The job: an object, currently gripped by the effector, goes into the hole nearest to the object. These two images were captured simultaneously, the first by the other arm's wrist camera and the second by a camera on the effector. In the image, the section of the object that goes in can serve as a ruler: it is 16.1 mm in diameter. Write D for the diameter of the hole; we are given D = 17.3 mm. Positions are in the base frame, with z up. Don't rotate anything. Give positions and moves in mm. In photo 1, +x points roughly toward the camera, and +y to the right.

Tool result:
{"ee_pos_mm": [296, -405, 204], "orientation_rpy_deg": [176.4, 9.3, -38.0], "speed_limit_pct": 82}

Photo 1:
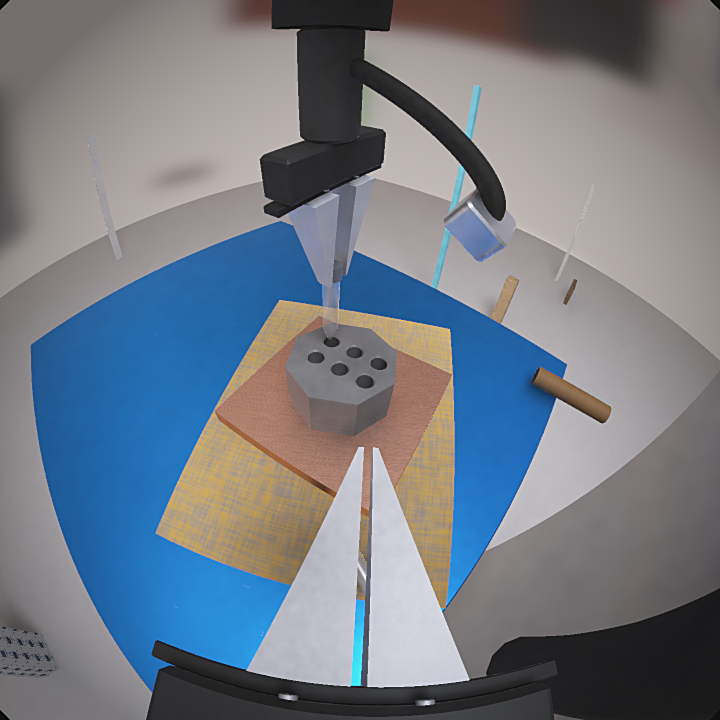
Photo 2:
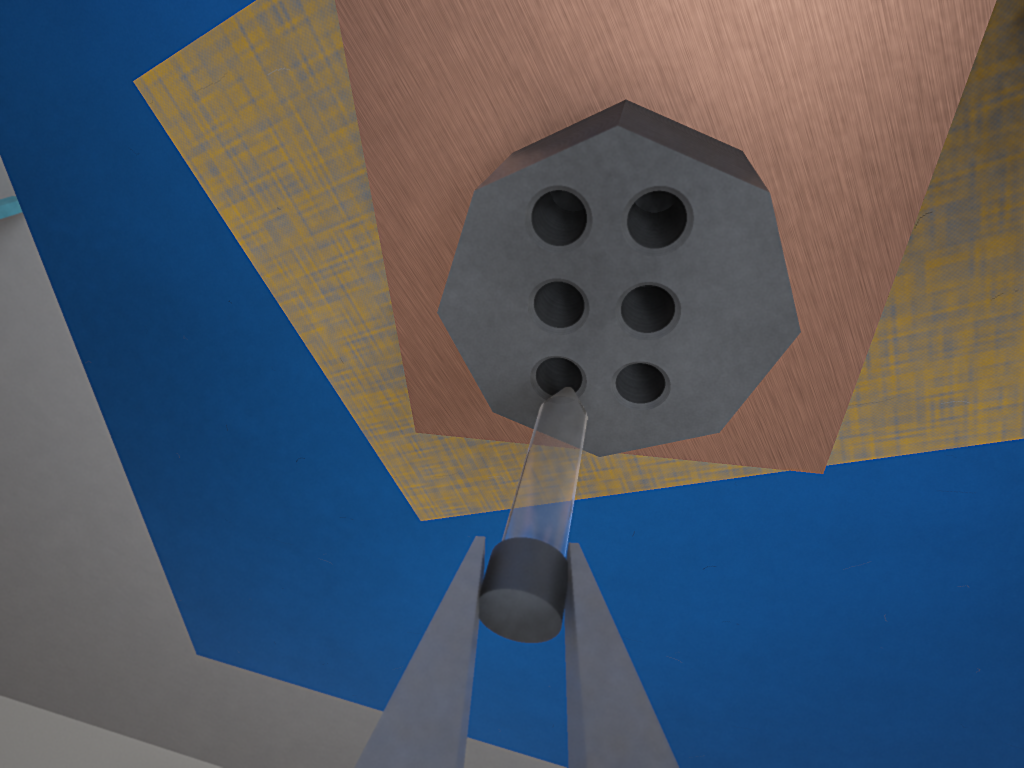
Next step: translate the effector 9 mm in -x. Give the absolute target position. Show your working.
Now at [296, -405, 204]
Move by [-9, 0, 0]
x: 296 - 9 = 287
y: -405 + 0 = -405
z: 204 + 0 = 204
=> [287, -405, 204]
